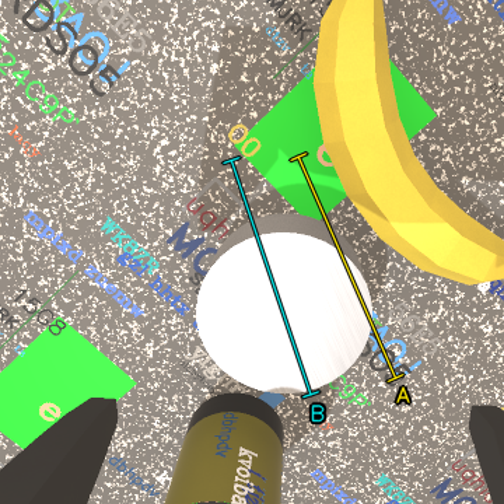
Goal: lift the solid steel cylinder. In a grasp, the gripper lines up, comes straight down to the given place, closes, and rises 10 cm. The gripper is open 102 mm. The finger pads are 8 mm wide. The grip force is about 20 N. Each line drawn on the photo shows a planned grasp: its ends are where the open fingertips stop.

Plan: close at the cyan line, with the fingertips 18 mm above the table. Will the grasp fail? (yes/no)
no
